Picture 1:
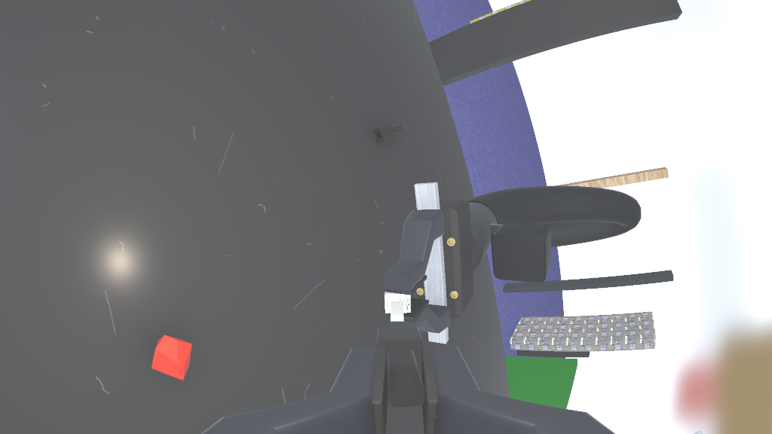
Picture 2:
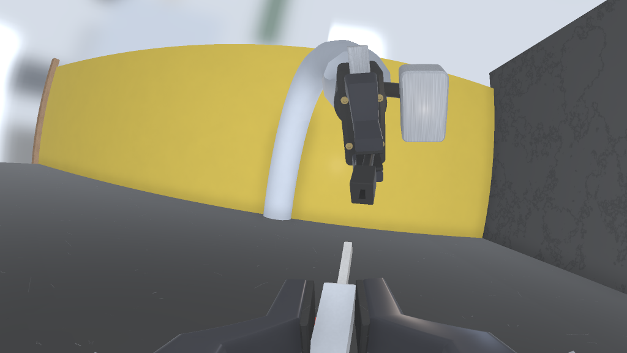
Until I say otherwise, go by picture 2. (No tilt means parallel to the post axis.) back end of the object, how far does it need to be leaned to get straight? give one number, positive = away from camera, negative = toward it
+4.7°
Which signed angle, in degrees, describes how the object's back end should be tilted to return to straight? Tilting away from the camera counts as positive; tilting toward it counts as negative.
+4.7°
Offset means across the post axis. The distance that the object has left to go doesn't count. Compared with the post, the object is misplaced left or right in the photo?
Right
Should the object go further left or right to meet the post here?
left
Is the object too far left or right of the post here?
right
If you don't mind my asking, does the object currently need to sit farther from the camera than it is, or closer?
farther
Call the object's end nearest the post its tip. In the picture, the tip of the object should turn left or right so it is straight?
right
